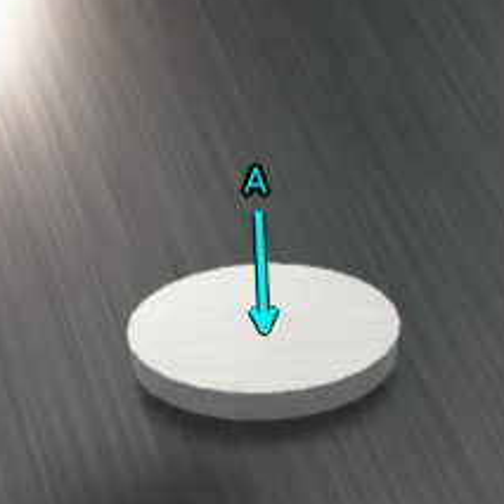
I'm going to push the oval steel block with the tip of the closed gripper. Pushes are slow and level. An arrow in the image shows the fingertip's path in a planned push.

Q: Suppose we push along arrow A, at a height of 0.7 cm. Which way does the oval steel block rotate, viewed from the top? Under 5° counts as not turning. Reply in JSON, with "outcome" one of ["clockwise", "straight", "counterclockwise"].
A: {"outcome": "straight"}

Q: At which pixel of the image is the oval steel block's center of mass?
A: [264, 340]

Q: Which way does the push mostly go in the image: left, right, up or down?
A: down

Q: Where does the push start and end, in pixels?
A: From [258, 213] to [264, 330]
